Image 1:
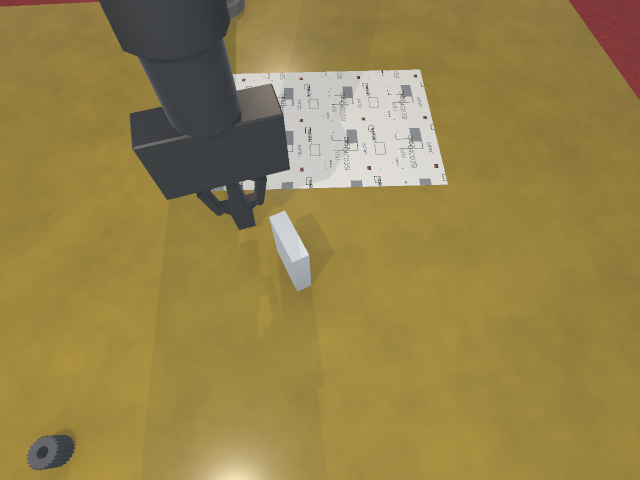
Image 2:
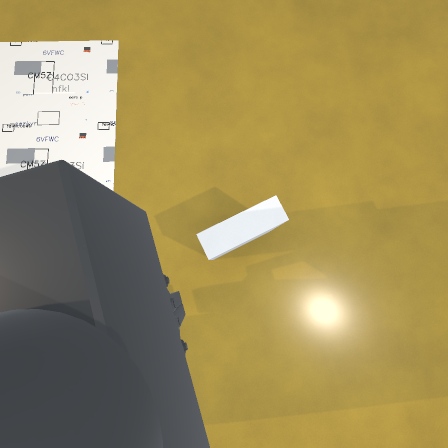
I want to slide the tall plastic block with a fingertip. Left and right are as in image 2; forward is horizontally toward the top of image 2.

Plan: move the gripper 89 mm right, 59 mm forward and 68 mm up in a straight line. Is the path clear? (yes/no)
no
